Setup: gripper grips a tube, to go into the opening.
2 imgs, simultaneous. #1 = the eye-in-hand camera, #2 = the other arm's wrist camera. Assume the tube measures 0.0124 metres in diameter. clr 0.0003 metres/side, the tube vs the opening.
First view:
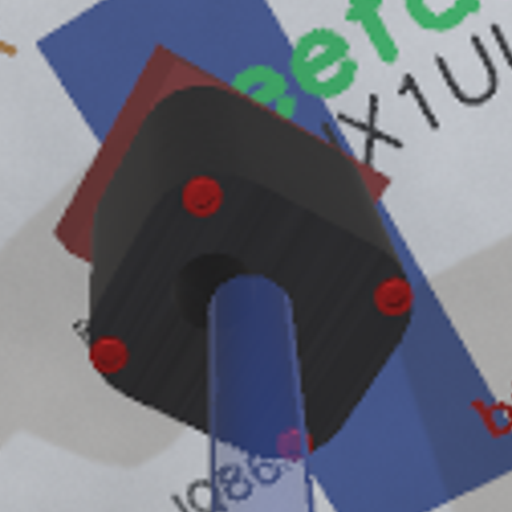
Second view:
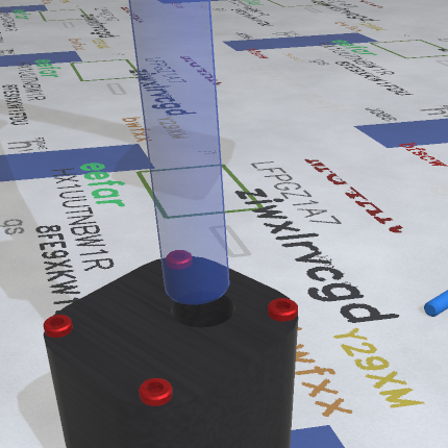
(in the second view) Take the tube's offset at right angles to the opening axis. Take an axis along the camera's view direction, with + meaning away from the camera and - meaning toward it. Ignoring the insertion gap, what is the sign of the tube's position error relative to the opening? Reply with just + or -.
-
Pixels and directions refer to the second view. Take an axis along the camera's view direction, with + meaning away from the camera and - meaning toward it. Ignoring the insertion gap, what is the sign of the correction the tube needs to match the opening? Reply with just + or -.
+
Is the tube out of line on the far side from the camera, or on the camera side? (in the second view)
On the camera side, 5 mm.
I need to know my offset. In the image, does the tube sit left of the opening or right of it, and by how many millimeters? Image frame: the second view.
Left of it, 1 mm
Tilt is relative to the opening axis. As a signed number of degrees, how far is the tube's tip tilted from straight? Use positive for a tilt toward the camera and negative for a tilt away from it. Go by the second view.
+4°
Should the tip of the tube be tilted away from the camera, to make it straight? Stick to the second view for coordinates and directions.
Yes
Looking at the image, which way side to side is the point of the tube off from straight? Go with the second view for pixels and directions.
Right
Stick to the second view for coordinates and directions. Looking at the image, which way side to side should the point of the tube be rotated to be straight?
Left
